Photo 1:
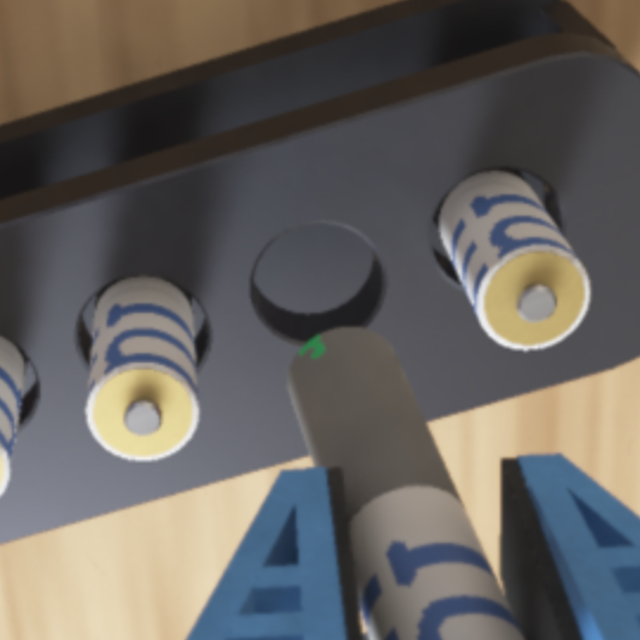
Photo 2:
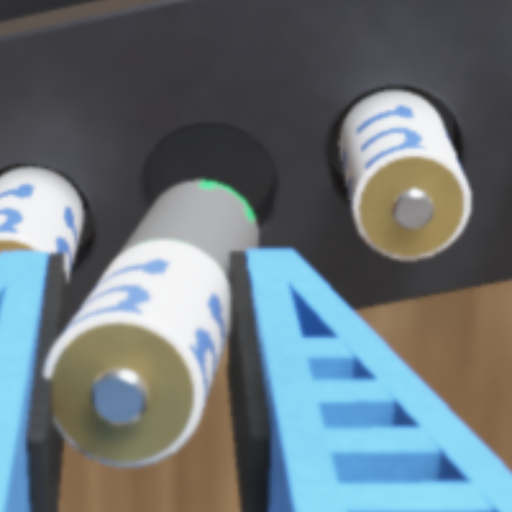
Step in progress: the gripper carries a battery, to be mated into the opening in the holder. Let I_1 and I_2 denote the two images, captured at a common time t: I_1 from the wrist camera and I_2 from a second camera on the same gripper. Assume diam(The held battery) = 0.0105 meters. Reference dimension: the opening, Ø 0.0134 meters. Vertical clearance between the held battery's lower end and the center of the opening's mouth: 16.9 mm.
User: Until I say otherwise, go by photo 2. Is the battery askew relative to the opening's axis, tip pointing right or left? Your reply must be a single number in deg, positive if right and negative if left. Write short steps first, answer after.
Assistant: Tip at (201, 236)
30 mm back along its center line: (153, 331)
If it were straight, that would be at (192, 379)
The difference has a component of 41.8 px left
At about 13.73 px/mm, that's 41.8 / 13.73 = 3.0 mm
Its back end leans asin(3.0 / 30) = 6° that way, so its tip points right
Final answer: 6
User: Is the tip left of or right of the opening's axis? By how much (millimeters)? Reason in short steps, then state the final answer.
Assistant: Tip at (201, 236), opening at (209, 190)
Gap along the axis ≈ 16.9 mm
Pushed straight in, it lands at (205, 178)
Its miss has a component of 4.6 px left
Scale that way ≈ 9.93 px/mm
Offset = 4.6 / 9.93 = 0.5 mm
Final answer: 0.5 mm left
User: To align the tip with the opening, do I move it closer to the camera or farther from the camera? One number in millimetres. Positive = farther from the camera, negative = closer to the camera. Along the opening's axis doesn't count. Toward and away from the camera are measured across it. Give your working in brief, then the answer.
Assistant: Photo 2: tip at (201, 236), opening at (209, 190)
Photo 1: tip at (342, 372), opening at (318, 285)
Let g be the gap along the axis, d the offset away from photo 2's camera, and s the offset to the right in photo 2
s ≈ -0.5 mm
In photo 2 it looks 4.2 mm out along the axis: 0.32 g + 0.95 d = 4.2
In photo 1 it looks 8.3 mm out along the axis: 0.42 g - 0.88 d - 0.2 s = 8.3
Solving: g = 16.9 mm, d = -1.3 mm
Final answer: 1.3
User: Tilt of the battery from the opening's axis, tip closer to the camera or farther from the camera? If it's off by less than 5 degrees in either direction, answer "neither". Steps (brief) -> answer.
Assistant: Tip at (201, 236)
30 mm back along its center line: (153, 331)
If it were straight, that would be at (192, 379)
The difference has a component of 44.5 px closer to the camera
At about 12.47 px/mm, that's 44.5 / 12.47 = 3.6 mm
Its back end leans asin(3.6 / 30) = 7° that way, so its tip points farther from the camera
Final answer: Farther
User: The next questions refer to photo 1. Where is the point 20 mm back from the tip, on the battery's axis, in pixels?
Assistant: (394, 508)
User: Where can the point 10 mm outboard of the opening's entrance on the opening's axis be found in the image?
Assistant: (329, 327)
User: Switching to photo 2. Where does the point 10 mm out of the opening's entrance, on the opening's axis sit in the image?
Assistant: (207, 224)
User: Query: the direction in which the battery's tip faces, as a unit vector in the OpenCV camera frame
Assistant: [0.15, -0.29, 0.95]
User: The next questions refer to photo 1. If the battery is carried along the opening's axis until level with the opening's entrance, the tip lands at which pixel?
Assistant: (323, 296)
